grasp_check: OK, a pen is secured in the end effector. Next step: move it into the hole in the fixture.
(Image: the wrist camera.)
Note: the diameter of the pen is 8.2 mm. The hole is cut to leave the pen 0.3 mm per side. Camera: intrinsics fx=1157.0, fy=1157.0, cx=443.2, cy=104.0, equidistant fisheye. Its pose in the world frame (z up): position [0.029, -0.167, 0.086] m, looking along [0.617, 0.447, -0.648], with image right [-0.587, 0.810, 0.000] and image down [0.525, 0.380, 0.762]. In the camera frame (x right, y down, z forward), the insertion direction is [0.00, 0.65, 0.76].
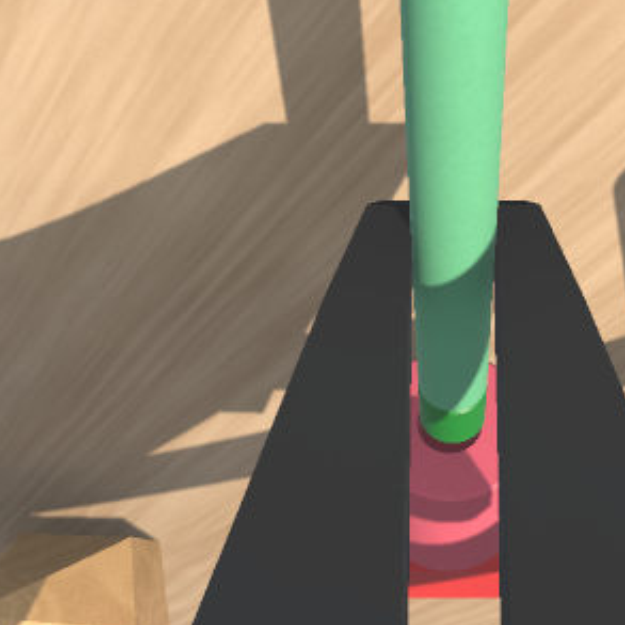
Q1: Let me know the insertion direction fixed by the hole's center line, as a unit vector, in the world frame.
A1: [0.81, 0.59, 0.00]
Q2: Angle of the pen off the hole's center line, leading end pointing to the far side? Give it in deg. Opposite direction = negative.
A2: 0
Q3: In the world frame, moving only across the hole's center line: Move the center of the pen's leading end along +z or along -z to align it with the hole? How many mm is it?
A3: -z, 3.8 mm
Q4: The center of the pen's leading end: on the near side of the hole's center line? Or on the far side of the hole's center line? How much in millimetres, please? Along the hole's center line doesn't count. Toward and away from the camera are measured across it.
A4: near side, 3.8 mm
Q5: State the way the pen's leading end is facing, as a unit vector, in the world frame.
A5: [0.81, 0.59, 0.01]
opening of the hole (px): (449, 423)
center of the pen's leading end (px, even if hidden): (452, 416)
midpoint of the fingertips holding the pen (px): (453, 221)
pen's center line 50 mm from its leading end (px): (453, 177)
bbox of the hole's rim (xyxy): [417, 394, 482, 453]
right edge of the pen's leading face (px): (477, 416)
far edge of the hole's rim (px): (449, 394)
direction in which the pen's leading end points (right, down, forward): [0.00, 0.65, 0.76]
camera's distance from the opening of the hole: 15.8 cm
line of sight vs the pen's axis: 25 degrees
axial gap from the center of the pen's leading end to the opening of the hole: 10.4 mm
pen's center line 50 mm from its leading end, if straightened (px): (454, 181)
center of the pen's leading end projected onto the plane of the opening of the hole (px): (452, 449)
